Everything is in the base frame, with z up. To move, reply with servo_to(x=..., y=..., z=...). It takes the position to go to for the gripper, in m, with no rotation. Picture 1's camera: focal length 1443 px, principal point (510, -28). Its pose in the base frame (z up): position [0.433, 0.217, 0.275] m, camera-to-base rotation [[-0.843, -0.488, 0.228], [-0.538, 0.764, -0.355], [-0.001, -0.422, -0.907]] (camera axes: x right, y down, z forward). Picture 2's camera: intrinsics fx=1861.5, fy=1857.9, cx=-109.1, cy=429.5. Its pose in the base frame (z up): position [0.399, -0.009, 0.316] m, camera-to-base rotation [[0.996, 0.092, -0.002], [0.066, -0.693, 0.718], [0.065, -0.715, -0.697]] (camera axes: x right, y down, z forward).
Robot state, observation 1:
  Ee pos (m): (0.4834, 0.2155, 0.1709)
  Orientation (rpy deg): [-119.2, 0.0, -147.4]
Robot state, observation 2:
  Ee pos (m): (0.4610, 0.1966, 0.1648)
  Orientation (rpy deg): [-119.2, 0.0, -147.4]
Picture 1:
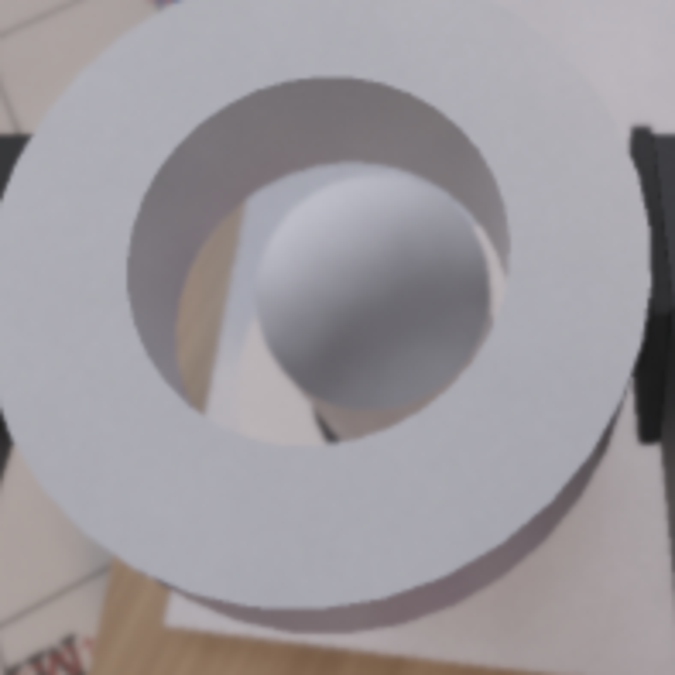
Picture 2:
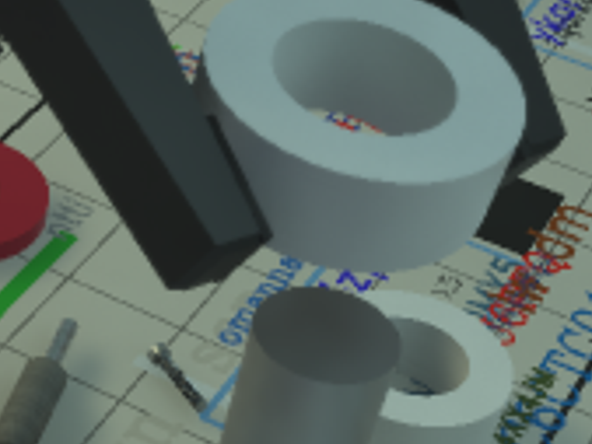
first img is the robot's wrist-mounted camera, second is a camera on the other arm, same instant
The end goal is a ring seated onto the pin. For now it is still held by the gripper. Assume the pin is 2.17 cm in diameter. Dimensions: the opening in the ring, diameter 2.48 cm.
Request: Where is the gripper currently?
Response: (0.4610, 0.1966, 0.1648)
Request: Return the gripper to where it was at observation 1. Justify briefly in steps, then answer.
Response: Now at (0.4610, 0.1966, 0.1648)
Move by (0.0224, 0.0189, 0.0061)
x: 0.4610 + 0.0224 = 0.4834
y: 0.1966 + 0.0189 = 0.2155
z: 0.1648 + 0.0061 = 0.1709
Answer: servo_to(x=0.4834, y=0.2155, z=0.1709)
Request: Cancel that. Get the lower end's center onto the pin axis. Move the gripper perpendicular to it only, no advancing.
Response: servo_to(x=0.4654, y=0.1902, z=0.1648)
